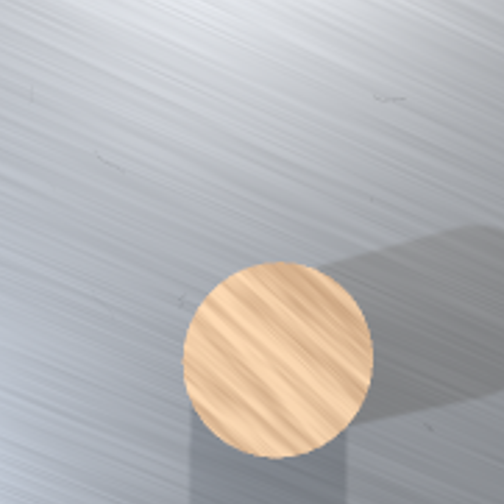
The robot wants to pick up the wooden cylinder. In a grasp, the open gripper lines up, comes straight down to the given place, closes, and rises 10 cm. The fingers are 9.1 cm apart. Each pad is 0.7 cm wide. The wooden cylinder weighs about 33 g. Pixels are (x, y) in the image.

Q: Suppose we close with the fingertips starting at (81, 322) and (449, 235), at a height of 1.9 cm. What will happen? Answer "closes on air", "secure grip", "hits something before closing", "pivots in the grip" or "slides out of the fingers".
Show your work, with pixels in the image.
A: Way in: clear.
The fingers overlap it by 2.0 cm from their tips.
They meet a corner or a slope.
That's too steep for friction to hold.
Answer: slides out of the fingers
